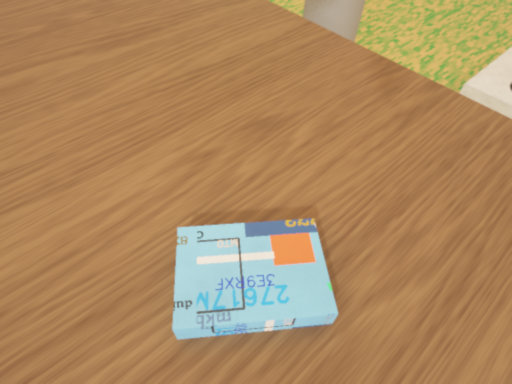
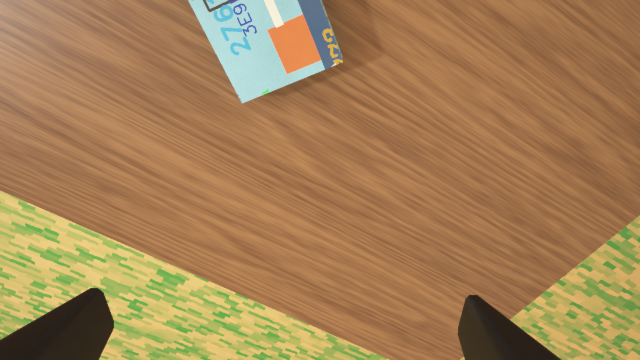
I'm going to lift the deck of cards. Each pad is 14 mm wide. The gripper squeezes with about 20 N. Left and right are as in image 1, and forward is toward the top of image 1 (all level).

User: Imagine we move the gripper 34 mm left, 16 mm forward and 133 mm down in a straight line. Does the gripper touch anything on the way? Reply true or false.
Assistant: false
